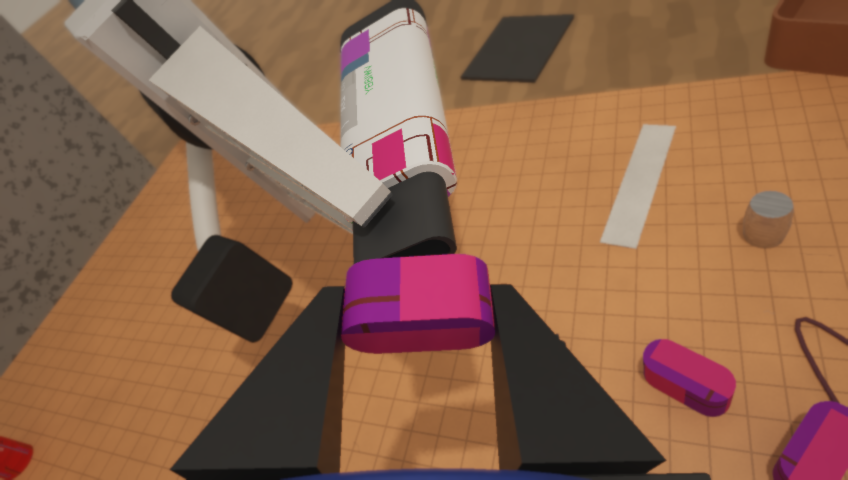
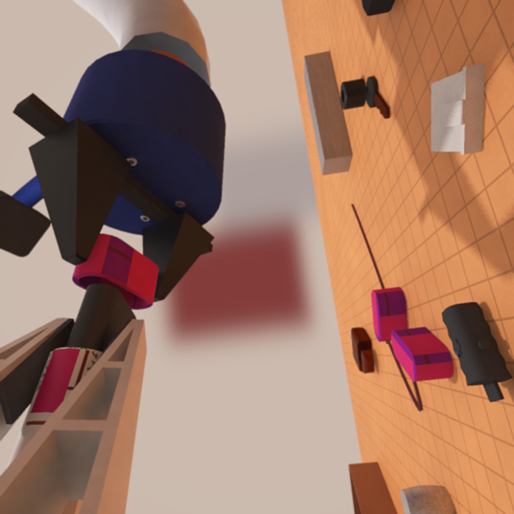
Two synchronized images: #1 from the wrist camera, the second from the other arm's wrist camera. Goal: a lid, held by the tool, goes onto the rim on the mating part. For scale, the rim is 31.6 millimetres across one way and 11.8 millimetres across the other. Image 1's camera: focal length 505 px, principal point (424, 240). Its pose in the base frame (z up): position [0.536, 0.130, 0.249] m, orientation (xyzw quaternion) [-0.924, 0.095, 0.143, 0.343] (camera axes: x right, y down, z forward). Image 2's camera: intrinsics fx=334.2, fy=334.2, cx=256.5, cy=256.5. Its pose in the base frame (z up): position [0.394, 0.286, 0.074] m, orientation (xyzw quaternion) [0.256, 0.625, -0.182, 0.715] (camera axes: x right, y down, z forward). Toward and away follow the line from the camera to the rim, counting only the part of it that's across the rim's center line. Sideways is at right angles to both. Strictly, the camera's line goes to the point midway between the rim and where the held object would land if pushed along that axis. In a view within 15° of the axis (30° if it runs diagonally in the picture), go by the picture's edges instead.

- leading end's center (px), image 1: (417, 274)
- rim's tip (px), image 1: (404, 262)
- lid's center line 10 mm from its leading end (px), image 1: (417, 307)
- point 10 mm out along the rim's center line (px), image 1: (407, 292)
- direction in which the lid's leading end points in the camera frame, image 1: [-0.02, -0.80, 0.59]
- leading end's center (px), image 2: (115, 293)
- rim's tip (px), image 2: (113, 304)
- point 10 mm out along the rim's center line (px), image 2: (120, 282)
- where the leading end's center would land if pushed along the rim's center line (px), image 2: (110, 310)
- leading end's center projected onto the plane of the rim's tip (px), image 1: (414, 251)
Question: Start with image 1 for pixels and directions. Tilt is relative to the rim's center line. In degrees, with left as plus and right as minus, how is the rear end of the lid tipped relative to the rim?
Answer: +5°
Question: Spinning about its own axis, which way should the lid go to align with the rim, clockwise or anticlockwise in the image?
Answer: It should go anticlockwise.
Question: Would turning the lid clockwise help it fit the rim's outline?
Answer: No.
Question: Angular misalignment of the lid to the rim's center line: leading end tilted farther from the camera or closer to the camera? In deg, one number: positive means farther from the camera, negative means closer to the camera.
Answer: -1
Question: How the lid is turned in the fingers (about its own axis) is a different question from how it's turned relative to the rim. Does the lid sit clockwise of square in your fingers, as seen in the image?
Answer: No
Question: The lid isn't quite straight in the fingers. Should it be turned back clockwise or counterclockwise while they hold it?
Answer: It should be turned back clockwise, 5 degrees.
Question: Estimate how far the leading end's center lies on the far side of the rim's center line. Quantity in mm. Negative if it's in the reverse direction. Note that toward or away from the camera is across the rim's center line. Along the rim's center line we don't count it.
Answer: -4.9
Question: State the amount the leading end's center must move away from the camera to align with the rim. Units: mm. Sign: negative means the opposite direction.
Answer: 4.9
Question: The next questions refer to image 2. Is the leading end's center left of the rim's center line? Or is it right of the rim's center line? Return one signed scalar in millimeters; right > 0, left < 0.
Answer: -0.5
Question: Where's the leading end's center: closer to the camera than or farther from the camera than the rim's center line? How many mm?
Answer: 5.8 mm farther
